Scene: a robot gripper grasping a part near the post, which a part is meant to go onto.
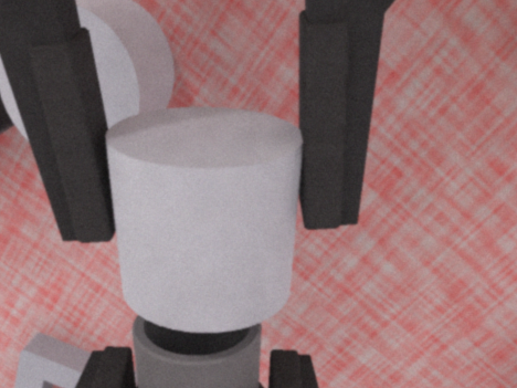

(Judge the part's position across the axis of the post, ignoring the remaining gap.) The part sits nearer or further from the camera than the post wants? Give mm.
Further, 1 mm.

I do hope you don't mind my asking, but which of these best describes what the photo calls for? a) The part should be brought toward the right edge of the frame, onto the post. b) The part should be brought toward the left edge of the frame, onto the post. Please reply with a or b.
b

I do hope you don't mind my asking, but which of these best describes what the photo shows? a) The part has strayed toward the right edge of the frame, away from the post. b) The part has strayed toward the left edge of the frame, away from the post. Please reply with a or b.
a

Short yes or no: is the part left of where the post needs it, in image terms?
No
